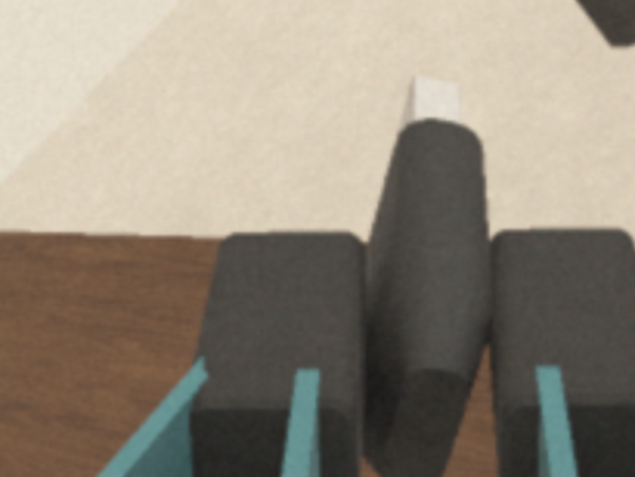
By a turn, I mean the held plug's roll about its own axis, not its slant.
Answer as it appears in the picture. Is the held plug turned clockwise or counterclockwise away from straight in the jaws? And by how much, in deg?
14° clockwise

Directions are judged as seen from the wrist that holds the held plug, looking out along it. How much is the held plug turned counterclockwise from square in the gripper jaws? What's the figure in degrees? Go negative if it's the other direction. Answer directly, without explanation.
-14

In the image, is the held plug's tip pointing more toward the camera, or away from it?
Away
